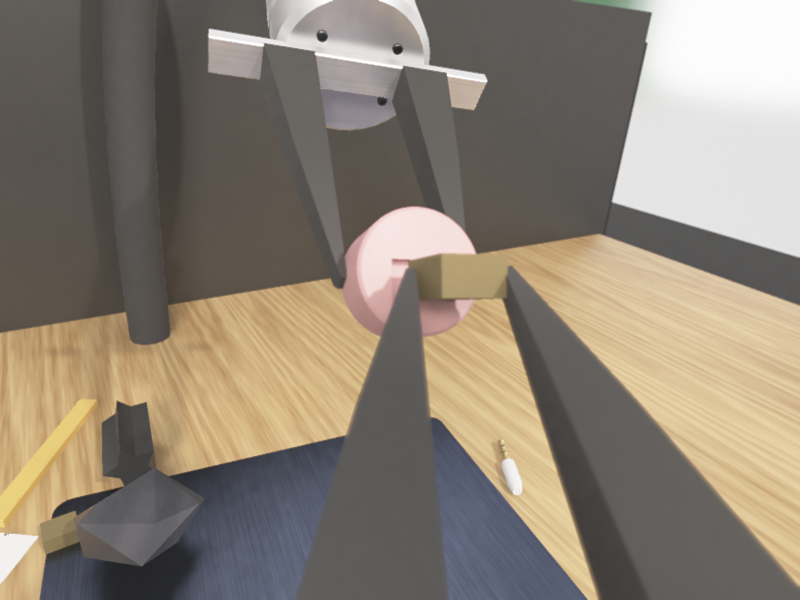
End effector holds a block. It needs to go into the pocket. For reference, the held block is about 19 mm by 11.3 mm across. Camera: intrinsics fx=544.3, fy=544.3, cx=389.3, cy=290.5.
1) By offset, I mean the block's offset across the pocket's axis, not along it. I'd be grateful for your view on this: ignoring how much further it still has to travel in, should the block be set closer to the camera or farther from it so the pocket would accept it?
closer
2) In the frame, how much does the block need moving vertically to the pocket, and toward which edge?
2 mm, toward the top edge
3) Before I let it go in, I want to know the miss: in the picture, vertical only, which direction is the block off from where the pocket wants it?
Down
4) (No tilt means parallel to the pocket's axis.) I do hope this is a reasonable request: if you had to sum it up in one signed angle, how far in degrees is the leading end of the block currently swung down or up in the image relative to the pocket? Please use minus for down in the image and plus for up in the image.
+6.0°
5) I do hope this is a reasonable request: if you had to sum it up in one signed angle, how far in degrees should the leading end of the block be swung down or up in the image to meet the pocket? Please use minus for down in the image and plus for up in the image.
-6.0°
